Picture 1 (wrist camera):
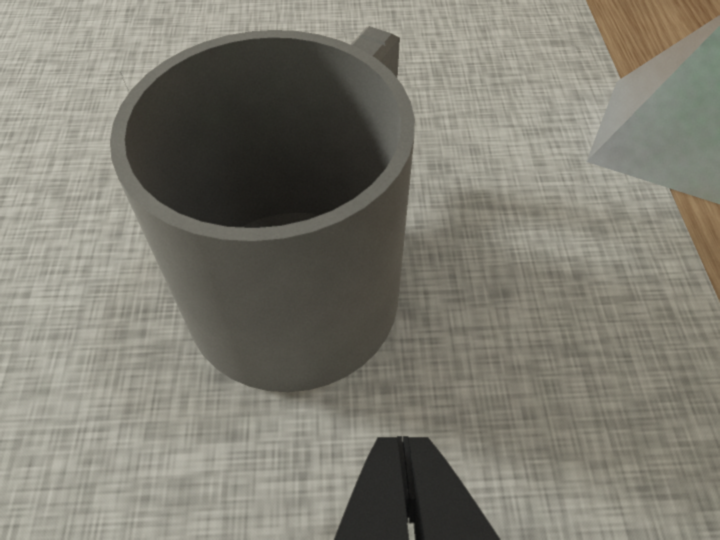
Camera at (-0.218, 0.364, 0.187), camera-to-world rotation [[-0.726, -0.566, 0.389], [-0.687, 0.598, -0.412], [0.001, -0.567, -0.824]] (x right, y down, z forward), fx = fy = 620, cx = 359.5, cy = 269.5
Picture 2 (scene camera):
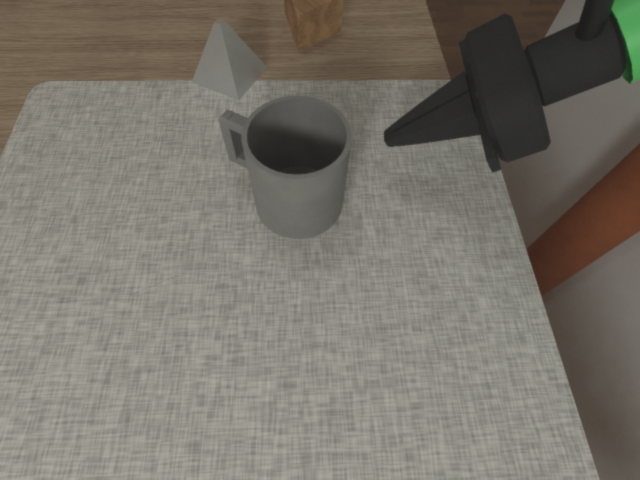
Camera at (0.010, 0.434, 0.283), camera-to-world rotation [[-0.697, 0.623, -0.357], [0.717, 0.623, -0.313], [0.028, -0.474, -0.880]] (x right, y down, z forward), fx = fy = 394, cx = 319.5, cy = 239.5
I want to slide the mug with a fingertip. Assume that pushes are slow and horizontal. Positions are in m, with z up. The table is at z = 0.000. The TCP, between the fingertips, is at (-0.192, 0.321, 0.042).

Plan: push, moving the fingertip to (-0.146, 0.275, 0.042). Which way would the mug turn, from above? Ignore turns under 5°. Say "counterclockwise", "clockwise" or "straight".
counterclockwise
